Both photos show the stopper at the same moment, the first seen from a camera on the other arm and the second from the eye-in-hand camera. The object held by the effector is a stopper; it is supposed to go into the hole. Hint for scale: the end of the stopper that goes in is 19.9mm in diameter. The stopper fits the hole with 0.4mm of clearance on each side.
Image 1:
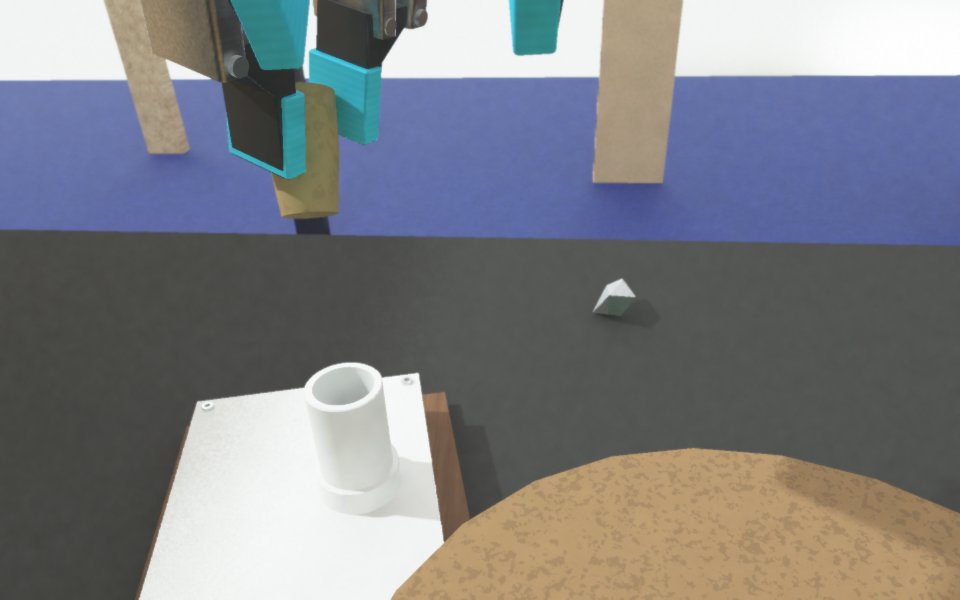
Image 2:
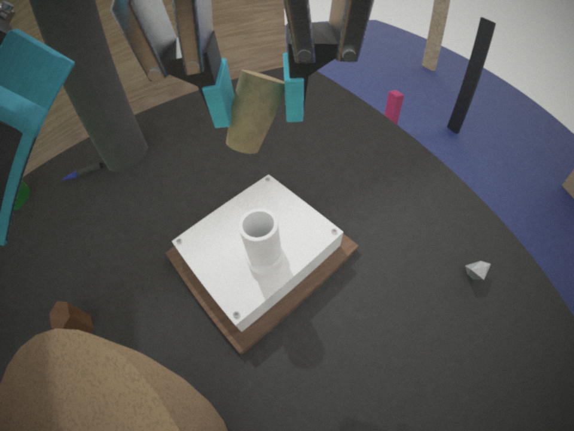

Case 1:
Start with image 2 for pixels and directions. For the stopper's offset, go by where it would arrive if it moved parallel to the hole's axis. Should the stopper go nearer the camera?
Yes
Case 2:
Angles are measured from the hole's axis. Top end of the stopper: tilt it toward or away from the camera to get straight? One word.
toward
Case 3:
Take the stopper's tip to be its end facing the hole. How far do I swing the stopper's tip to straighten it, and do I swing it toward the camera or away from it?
15°, away from the camera
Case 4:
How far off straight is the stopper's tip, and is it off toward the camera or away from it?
15°, toward the camera
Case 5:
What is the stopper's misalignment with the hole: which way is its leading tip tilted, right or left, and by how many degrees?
Left, 26 degrees
